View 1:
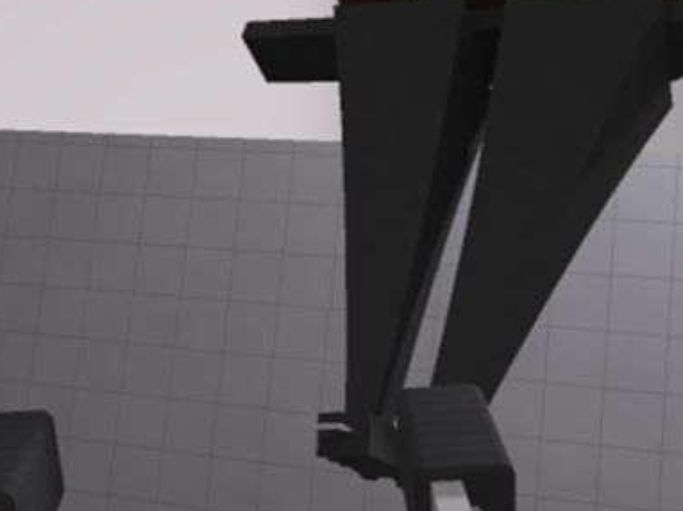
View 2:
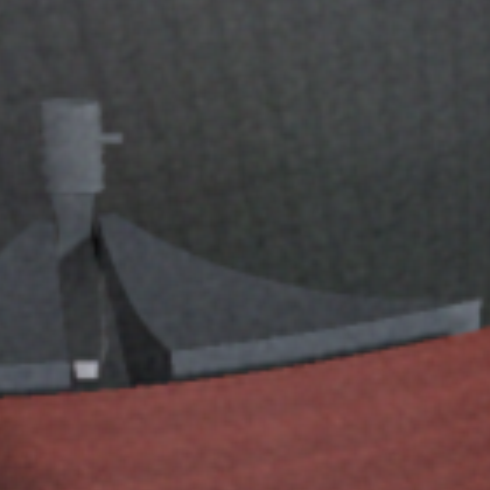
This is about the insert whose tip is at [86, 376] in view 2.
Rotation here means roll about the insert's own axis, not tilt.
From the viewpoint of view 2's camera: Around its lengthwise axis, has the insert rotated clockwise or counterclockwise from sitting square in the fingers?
clockwise

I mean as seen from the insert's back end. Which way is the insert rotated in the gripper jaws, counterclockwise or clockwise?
clockwise

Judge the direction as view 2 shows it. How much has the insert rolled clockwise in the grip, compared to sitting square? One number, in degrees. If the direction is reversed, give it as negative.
10
